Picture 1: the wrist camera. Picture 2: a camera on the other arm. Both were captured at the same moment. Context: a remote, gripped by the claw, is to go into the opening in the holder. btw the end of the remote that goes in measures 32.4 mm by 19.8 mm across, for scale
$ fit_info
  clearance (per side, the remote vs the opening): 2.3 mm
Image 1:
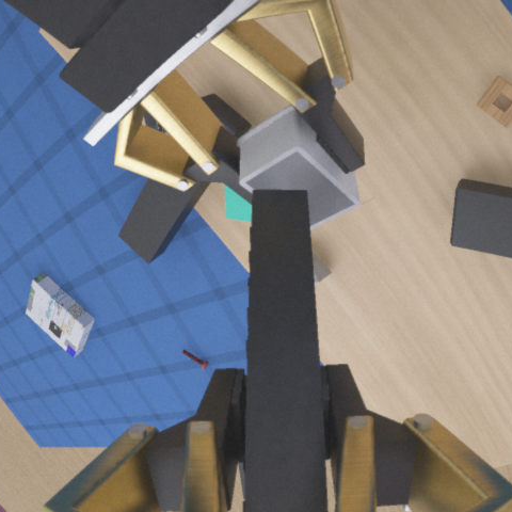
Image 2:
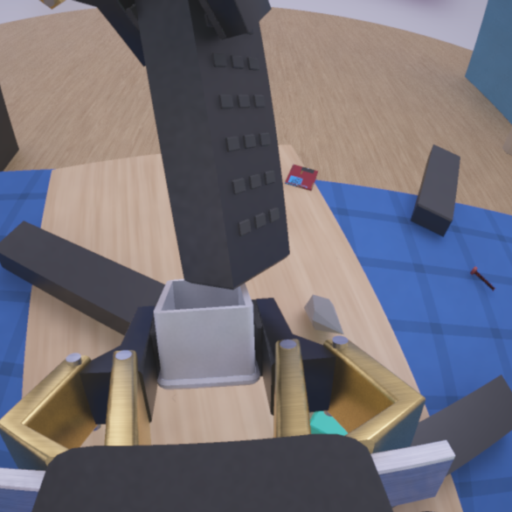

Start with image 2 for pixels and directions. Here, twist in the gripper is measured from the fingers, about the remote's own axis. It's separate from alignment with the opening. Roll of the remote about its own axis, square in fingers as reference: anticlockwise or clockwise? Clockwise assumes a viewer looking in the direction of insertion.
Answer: Clockwise
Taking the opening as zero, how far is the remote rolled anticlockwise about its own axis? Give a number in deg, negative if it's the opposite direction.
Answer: -41
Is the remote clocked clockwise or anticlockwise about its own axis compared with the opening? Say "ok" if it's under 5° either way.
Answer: Clockwise
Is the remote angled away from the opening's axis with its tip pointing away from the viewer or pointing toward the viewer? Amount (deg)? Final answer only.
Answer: 7° away
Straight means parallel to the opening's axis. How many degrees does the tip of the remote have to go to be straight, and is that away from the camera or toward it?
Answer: 7°, toward the camera
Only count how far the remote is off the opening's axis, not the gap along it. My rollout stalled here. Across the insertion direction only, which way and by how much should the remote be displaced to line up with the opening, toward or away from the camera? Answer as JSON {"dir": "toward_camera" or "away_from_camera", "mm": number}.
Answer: {"dir": "toward_camera", "mm": 1.0}
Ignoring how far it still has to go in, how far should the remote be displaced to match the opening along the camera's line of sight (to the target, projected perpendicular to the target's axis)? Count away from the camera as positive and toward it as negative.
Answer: -1.0 mm
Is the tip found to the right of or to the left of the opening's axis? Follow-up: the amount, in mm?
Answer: 12.3 mm right
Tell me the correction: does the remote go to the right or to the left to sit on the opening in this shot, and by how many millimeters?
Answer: To the left, 12.3 millimeters
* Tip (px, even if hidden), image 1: [279, 219]
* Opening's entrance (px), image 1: [302, 193]
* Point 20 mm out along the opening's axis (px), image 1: [304, 233]
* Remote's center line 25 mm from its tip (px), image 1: [279, 266]
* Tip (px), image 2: [239, 270]
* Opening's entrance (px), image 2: [204, 291]
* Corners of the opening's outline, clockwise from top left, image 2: [172, 281], [237, 276], [245, 305], [160, 310]
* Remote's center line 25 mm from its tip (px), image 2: [229, 195]
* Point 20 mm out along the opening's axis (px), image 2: [199, 231]
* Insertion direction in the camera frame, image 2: [0.07, 0.95, 0.31]
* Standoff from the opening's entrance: 6.1 mm
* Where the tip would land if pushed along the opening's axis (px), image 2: [240, 288]
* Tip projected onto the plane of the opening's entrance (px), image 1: [278, 207]
